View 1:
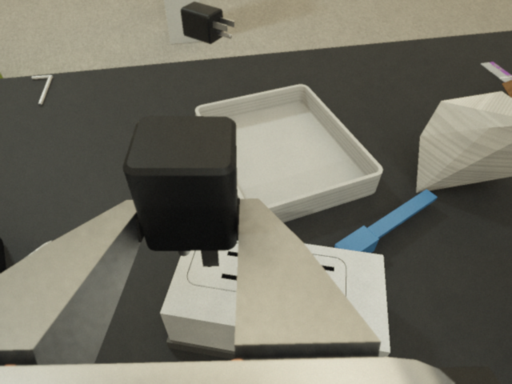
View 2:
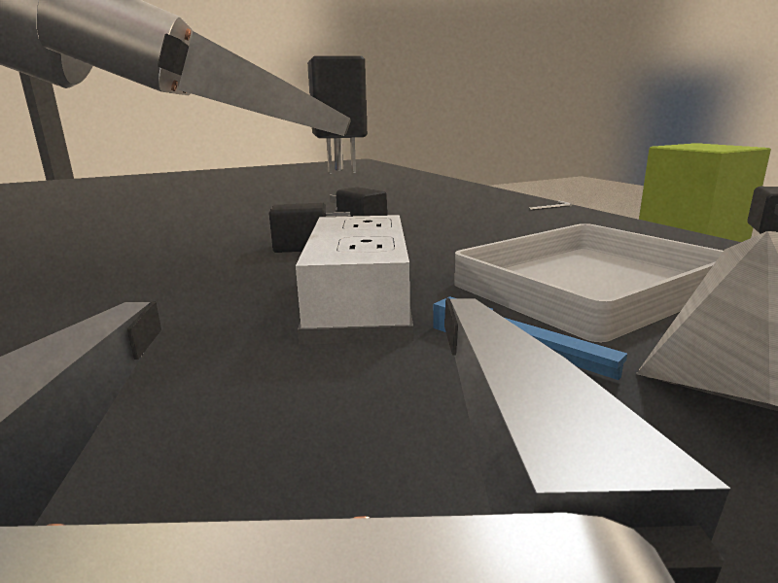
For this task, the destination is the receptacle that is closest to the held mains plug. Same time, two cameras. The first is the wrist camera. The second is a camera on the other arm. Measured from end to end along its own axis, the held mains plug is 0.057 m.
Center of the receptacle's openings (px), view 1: (221, 263)
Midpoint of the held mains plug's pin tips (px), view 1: (199, 251)
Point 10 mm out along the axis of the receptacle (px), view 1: (220, 251)
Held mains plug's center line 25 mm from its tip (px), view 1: (193, 211)
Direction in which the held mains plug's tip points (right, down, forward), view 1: [-0.03, 0.69, 0.73]
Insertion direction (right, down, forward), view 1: [-0.02, 0.68, 0.73]
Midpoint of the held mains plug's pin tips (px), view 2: (340, 171)
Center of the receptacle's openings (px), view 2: (367, 223)
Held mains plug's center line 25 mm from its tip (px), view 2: (338, 123)
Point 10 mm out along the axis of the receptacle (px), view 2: (366, 205)
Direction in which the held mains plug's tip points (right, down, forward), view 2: [0.02, 0.94, 0.35]
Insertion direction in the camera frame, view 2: [0.02, 0.94, 0.34]
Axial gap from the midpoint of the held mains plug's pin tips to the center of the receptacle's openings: 28 mm
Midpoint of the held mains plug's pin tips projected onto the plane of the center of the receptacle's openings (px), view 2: (343, 222)
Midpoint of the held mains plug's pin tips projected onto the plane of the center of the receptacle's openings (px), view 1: (205, 287)

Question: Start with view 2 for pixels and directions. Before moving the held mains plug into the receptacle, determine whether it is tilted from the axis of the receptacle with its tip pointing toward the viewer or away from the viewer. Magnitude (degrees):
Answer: Away, 0.4°

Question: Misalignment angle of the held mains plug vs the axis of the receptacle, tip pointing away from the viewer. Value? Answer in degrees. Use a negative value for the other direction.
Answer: 0.4

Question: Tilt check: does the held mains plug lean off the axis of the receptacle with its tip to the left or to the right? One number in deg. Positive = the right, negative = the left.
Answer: -0.3

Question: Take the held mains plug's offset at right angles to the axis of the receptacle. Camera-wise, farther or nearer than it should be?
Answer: Farther

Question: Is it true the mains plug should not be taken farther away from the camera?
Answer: Yes

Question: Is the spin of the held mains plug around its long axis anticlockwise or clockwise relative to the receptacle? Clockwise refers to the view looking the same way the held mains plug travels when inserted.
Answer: Anticlockwise

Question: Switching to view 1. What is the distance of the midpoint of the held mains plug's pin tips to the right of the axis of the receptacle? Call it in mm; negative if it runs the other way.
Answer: -9

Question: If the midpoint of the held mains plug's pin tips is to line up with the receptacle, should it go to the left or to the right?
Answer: Right
